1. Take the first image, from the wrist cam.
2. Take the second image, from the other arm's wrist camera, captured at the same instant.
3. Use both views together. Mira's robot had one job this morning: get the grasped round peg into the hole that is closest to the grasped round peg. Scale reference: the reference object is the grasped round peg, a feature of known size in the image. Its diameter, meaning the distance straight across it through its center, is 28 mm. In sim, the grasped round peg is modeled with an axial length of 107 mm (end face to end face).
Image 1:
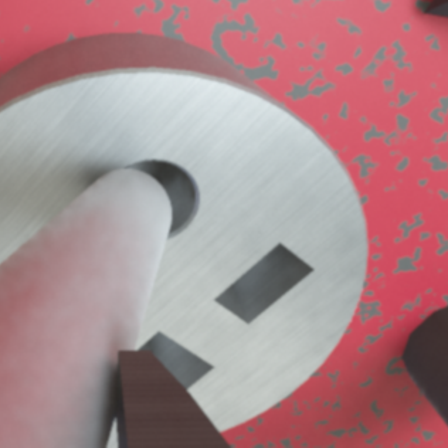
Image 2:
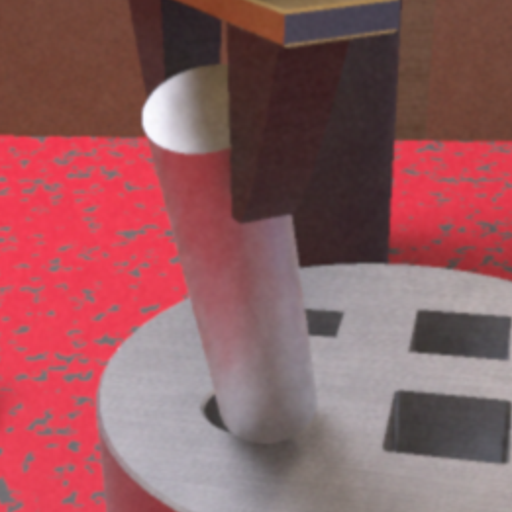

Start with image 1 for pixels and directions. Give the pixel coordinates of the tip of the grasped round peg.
(127, 211)
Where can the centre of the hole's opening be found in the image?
(151, 202)
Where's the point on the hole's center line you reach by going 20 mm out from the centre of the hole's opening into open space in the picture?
(162, 239)
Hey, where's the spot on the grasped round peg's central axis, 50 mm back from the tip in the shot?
(84, 278)
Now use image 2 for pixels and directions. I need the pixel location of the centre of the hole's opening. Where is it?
(255, 405)
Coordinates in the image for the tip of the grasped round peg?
(268, 402)
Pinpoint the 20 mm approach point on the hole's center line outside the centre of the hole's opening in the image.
(254, 346)
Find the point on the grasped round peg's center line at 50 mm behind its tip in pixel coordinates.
(244, 287)
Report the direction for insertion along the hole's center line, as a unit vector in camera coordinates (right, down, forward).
[0.06, 0.85, 0.52]
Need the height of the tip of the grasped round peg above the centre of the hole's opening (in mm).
6 mm
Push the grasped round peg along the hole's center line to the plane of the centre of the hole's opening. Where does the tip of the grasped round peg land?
(268, 419)
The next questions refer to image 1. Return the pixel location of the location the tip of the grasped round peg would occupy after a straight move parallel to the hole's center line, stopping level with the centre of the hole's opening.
(126, 201)
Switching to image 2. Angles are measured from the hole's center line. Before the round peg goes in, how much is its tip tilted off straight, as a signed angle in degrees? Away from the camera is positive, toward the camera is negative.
+23°
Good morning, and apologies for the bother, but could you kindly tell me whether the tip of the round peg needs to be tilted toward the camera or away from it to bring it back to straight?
Toward
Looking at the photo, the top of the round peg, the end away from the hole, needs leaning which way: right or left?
right
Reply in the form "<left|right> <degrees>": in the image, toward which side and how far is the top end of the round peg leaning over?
left 7
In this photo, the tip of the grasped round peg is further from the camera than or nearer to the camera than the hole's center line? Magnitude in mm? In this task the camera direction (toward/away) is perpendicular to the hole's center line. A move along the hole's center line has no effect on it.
nearer, 8 mm
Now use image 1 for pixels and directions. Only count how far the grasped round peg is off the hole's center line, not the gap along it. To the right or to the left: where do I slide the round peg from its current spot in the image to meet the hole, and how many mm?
To the right, 8 mm
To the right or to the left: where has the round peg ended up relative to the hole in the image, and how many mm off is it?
To the left, 8 mm
